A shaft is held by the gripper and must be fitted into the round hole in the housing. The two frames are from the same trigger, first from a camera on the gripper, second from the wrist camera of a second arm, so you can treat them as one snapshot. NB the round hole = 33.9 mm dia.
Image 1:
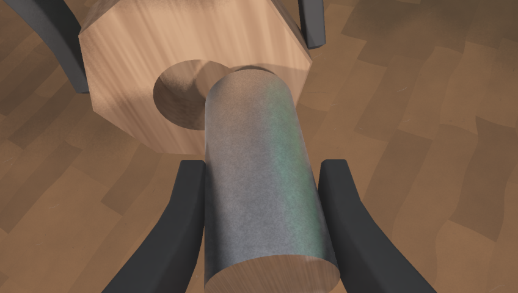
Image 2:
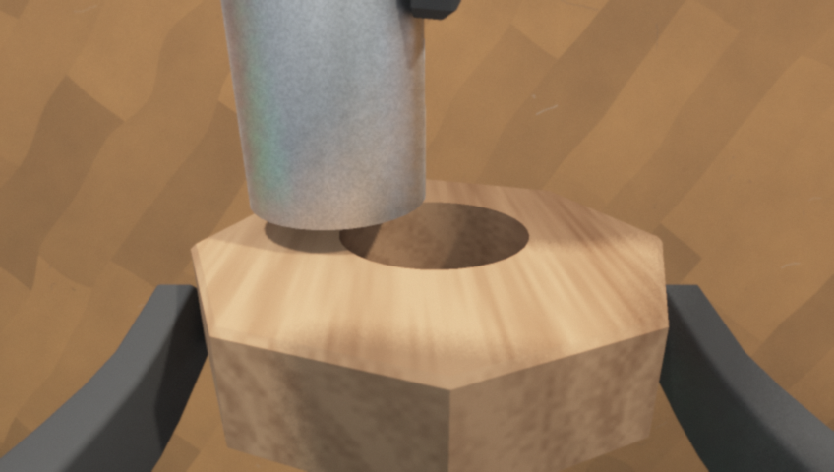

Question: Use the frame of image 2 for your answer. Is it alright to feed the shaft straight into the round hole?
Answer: No. Tilt the shaft's rear end 3° further from the camera, pivoting on its tip. Shift the shaft 16.9 mm to the right and 4.1 mm nearer to the camera. Then slide it straight in.
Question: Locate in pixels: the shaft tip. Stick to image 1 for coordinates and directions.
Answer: [249, 106]
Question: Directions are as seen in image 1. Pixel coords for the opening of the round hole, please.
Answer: [200, 98]
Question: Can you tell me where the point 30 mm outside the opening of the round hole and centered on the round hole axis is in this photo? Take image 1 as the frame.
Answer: [200, 162]
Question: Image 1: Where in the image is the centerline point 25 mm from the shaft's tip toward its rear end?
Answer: [255, 157]
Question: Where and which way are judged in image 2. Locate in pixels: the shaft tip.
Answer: [339, 195]
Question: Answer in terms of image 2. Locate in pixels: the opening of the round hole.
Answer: [433, 230]
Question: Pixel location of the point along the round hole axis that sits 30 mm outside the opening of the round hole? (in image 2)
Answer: [434, 56]
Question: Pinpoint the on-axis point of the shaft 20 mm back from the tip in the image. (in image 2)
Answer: [330, 83]
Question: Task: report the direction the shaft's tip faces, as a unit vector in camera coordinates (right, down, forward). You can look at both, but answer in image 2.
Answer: [0.02, 0.91, 0.41]
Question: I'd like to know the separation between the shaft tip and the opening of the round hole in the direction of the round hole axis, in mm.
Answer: 5.8
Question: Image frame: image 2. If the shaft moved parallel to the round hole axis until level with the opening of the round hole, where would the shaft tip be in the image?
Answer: [340, 225]
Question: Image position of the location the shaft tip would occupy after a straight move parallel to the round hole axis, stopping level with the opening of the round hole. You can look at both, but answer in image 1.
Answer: [248, 95]
